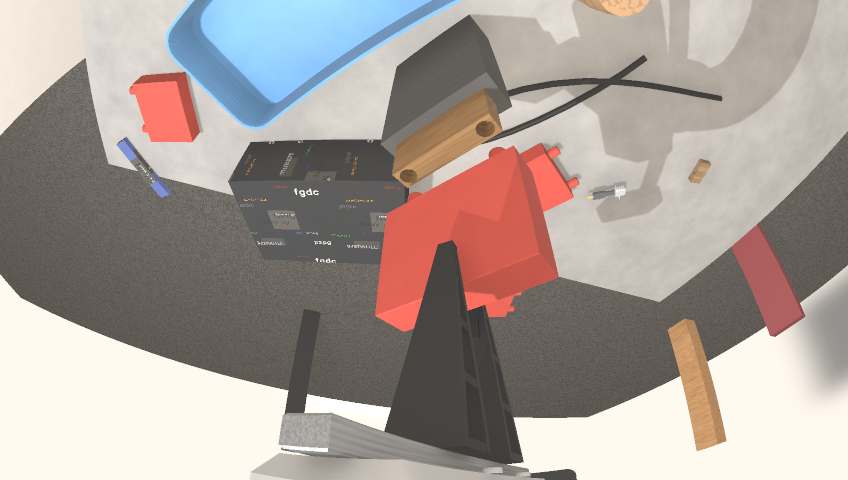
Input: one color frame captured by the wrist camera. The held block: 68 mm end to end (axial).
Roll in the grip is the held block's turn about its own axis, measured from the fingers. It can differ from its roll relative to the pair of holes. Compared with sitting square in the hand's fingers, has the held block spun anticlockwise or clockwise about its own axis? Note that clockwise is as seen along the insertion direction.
anticlockwise

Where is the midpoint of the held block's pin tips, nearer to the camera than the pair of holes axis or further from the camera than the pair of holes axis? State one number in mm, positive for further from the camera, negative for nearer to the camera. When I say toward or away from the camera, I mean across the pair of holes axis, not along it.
6

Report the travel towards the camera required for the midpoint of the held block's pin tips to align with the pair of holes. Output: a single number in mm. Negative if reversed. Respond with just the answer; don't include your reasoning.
6

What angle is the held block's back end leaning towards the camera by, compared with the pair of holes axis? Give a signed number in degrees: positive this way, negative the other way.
0.0
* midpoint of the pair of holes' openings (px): (445, 153)
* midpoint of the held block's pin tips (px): (455, 176)
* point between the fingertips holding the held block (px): (459, 262)
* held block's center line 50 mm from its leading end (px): (459, 260)
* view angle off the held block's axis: 40.4 degrees
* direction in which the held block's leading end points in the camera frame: [0.01, -0.78, 0.63]
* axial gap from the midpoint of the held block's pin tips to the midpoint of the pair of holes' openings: 10 mm
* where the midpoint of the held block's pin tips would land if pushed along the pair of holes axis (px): (454, 162)
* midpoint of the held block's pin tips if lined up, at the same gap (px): (445, 166)
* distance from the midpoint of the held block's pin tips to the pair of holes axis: 8 mm
